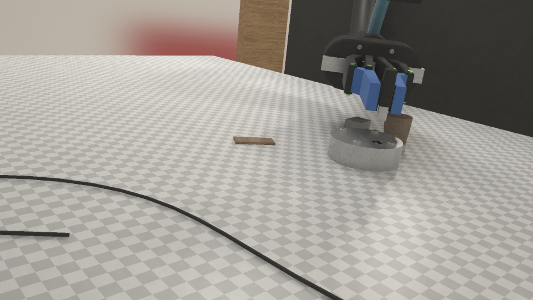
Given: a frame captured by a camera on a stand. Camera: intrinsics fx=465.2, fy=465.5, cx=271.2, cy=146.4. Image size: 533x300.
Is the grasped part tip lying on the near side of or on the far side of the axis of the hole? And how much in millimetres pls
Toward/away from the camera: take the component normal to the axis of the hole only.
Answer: Can't tell exactly from this view: somewhere between 4.0 mm to the near side and 10.0 mm to the far side. A closer look or another angle would help.

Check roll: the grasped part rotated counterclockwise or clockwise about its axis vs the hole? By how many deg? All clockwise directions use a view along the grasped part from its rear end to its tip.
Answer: Hard to tell from this view: probably between 35° clockwise and 13° counterclockwise. A closer look or another angle would help.

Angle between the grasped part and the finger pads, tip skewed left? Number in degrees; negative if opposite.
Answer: 0

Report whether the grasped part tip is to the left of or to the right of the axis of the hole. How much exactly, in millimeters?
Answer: Right, 0.1 mm

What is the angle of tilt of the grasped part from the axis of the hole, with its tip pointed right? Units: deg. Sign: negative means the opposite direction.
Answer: -2

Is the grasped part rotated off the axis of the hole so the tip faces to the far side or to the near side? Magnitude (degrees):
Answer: Far side, 4°

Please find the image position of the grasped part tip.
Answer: (380, 119)

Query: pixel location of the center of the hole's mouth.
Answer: (376, 142)

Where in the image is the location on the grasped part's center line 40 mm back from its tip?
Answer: (390, 71)

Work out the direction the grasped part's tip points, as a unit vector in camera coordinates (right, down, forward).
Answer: [-0.11, 0.93, 0.36]

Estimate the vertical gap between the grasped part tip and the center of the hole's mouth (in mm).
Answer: 19.8 mm

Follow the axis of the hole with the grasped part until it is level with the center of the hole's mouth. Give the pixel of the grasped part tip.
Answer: (377, 141)

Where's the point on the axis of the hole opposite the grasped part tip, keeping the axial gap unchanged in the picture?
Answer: (380, 119)
